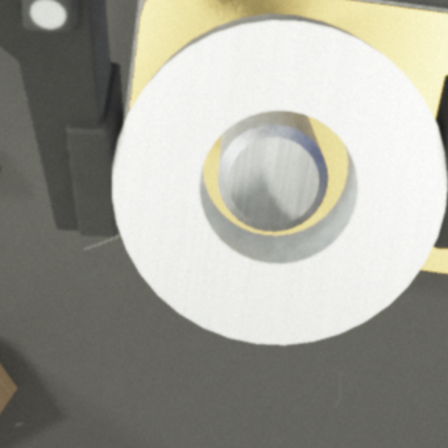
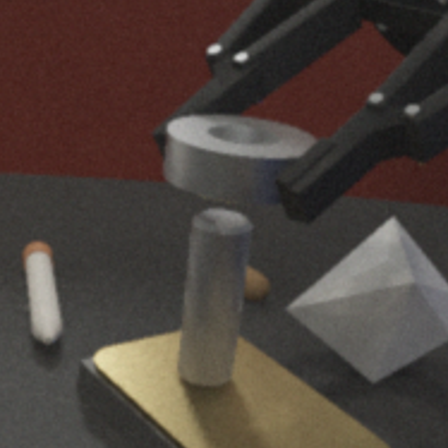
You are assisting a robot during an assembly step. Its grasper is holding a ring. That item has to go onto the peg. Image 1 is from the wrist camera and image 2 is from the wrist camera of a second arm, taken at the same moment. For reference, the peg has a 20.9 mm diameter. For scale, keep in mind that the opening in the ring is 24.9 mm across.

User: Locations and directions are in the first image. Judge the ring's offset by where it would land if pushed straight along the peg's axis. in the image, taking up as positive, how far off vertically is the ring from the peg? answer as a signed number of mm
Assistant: +6.0 mm
